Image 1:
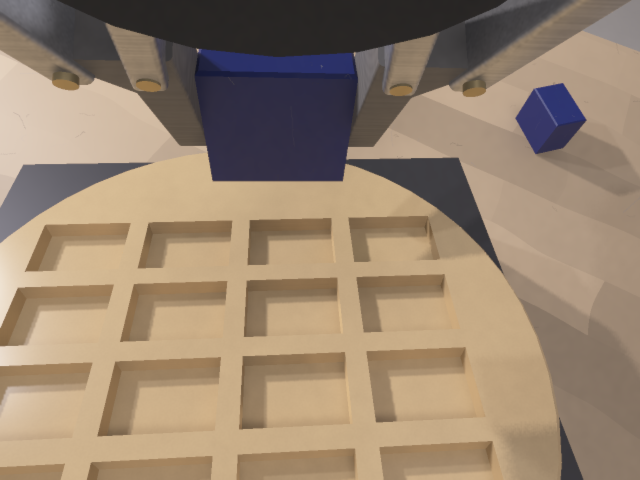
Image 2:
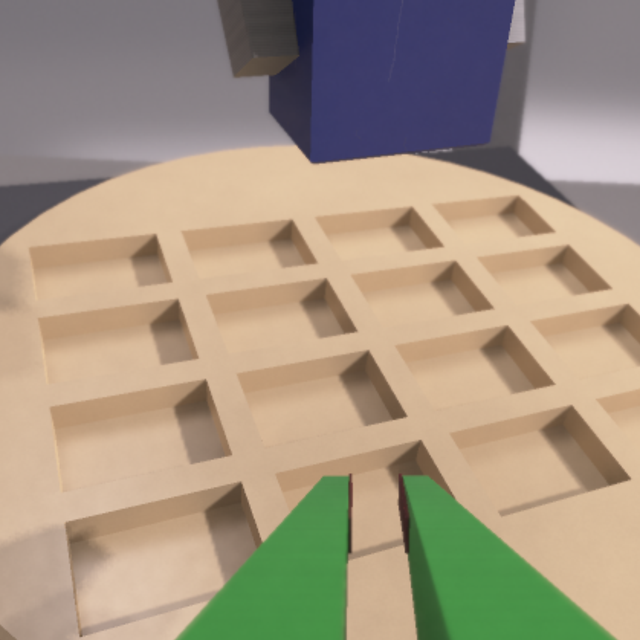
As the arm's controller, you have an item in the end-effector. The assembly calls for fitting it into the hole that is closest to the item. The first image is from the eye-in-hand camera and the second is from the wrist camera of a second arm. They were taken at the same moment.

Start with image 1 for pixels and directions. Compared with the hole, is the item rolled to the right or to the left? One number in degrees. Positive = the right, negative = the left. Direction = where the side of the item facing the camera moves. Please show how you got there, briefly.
Across its leading end, its midline runs from [218, 152] to [336, 153]
Matched to the hole, that would run from [218, 152] to [336, 153]
So it's rolled about 0°
=> 0

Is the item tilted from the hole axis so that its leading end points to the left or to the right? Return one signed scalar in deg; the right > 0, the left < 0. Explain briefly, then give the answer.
Leading end at [278, 152]
30 mm back along its center line: [277, 68]
If it were straight, that would be at [273, 63]
The difference has a component of 3.3 px to the right
At about 3.79 px/mm, that's 3.3 / 3.79 = 0.9 mm
Its rear end leans asin(0.9 / 30) = 2° that way, so its leading end points to the left
=> -2

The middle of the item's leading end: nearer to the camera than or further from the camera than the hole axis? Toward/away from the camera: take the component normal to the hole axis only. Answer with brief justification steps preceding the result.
Image 1: leading end at [278, 152], hole at [293, 305]
Image 2: leading end at [377, 131], hole at [321, 395]
Let g be the gap along the axis, d the offset away from image 1's camera, and s the offset to the right in image 1
s ≈ -3.3 mm
In image 1 it looks 47.8 mm out along the axis: 0.54 g + 0.84 d + 0.01 s = 47.8
In image 2 it looks 55.7 mm out along the axis: 0.7 g - 0.64 d - 0.31 s = 55.7
Solving: g = 82.0 mm, d = 4.2 mm
=> Further

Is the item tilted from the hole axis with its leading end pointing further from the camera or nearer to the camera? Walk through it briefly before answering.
If it were straight, the item would be seen about 51° from end-on
It's seen about 46° from end-on
Its rear end leans 51 - 46 = 5° nearer to the camera, so its leading end points further from the camera
=> Further
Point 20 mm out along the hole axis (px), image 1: [292, 278]
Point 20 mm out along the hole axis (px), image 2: [327, 342]
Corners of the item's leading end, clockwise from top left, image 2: [274, 118], [429, 104], [483, 145], [313, 164]
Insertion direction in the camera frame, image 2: [-0.12, 0.73, 0.67]
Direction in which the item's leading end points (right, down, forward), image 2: [-0.06, 0.78, 0.62]
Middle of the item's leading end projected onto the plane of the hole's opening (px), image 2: [337, 403]
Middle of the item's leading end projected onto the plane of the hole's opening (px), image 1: [285, 298]
